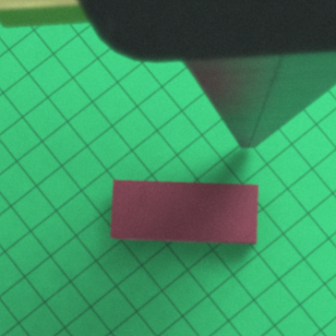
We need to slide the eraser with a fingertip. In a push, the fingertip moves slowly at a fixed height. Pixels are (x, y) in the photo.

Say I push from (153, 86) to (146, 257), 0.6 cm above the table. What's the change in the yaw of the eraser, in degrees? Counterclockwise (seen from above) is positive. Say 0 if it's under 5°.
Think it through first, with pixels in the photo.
In the photo, it goes mostly down.
The center of mass is at (186, 213).
The push's line passes left of the center of mass.
Pushing down, left of the center of mass, turns it counterclockwise.
Answer: 50
